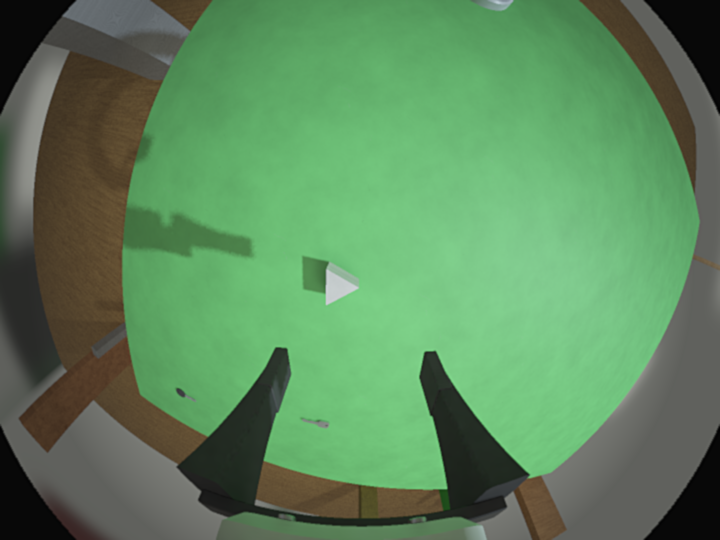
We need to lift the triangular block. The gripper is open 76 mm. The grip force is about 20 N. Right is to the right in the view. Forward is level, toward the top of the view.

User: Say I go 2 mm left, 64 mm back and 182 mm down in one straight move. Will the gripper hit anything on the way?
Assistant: Yes
